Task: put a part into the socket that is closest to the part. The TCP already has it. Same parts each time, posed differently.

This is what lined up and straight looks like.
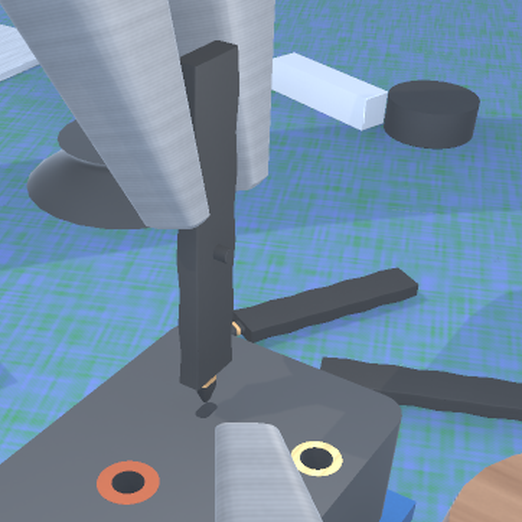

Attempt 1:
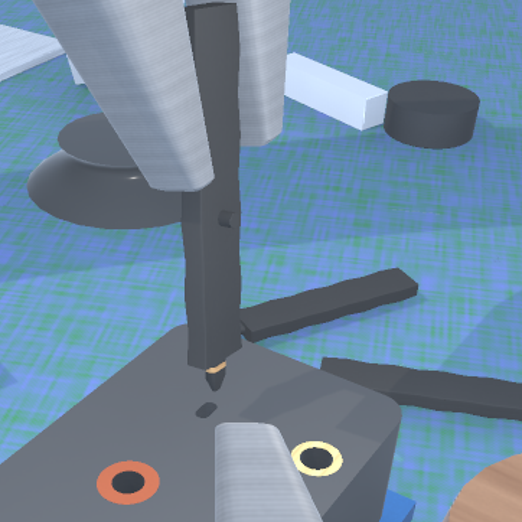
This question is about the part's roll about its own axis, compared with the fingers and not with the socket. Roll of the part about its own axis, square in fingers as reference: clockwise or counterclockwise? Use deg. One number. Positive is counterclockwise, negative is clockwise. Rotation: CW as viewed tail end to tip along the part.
1

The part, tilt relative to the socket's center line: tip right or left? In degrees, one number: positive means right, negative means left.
2

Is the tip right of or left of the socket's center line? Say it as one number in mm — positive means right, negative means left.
2.1
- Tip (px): (216, 389)
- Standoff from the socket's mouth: 8.4 mm

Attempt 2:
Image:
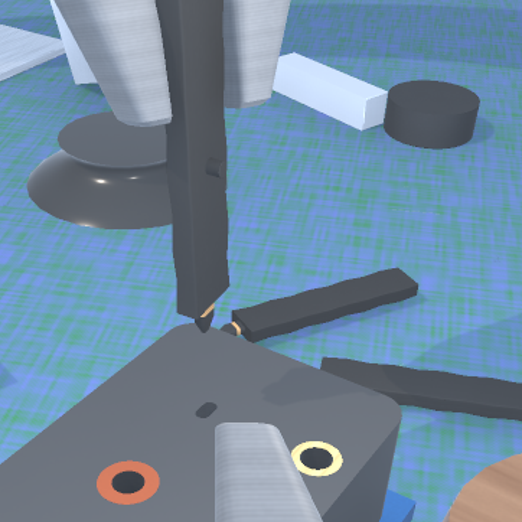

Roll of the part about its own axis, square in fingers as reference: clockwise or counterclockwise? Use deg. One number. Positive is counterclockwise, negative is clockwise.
31

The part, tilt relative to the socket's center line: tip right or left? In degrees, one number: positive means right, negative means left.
2

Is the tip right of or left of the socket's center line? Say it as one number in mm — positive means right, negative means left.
-0.3
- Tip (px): (205, 330)
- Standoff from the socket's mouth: 19.2 mm
